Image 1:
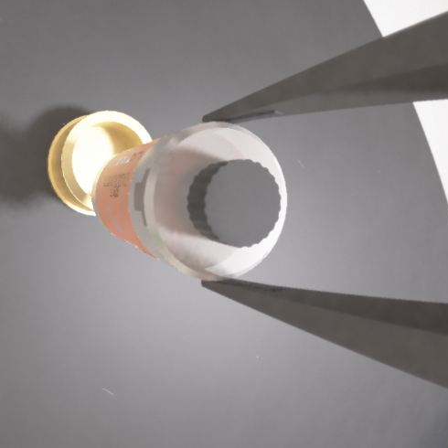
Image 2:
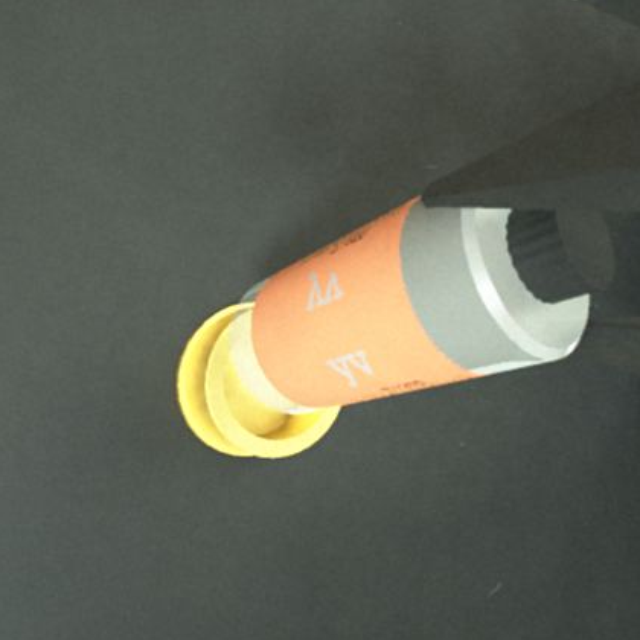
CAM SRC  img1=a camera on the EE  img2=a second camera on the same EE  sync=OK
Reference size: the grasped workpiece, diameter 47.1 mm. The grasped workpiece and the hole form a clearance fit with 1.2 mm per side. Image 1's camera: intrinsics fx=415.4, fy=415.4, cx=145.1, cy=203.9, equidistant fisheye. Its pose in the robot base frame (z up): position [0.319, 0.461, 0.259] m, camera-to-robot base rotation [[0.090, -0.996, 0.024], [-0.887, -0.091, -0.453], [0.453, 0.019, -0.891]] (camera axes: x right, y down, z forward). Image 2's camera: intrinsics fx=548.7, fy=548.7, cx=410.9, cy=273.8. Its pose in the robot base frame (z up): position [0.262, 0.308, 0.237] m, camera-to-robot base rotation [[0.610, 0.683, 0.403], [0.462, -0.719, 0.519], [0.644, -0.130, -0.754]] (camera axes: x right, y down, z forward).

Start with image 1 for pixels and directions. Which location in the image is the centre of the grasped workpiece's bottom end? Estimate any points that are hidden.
(135, 195)

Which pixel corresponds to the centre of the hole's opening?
(111, 161)

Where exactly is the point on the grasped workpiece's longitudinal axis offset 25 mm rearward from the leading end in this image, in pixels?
(149, 196)

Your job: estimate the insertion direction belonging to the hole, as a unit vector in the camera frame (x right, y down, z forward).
[-0.45, -0.02, 0.89]

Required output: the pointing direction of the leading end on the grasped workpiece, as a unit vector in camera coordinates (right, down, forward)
[-0.28, -0.04, 0.96]

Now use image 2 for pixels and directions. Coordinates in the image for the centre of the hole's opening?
(282, 378)

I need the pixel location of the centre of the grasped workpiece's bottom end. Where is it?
(291, 344)

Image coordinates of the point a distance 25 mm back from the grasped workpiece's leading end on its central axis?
(335, 327)

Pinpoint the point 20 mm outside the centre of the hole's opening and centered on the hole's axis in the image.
(307, 378)

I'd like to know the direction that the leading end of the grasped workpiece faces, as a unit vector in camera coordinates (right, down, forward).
[-0.69, 0.29, 0.66]

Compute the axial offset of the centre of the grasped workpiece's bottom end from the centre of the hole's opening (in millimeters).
37 mm

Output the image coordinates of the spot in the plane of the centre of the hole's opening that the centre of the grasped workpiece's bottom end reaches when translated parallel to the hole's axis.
(246, 347)

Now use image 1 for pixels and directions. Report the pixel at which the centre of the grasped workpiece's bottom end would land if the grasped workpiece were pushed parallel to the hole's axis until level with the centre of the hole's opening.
(108, 195)

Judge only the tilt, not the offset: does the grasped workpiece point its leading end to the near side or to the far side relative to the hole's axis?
far side

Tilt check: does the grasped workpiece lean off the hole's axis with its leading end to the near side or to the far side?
far side

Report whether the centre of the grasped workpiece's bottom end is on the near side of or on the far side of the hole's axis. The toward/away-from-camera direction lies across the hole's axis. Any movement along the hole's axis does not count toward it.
near side

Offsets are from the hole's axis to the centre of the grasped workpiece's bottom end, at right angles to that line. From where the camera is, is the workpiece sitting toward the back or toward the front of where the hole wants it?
front

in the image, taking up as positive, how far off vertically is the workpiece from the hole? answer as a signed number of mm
-20 mm
